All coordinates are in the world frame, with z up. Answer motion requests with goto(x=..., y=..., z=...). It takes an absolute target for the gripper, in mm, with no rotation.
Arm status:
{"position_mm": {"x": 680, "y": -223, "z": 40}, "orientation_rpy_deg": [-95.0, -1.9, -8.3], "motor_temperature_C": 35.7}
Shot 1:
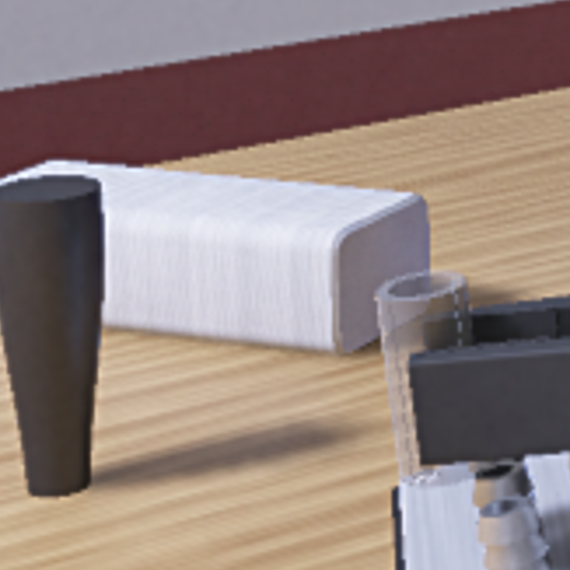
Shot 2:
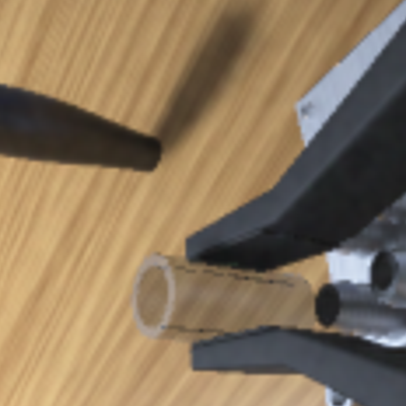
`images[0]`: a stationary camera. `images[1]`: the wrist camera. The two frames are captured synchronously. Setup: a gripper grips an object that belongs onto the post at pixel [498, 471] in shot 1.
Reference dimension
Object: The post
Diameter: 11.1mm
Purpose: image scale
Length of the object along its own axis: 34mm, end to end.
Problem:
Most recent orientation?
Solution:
[-95.0, -1.9, -8.3]

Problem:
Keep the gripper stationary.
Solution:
goto(x=680, y=-223, z=40)
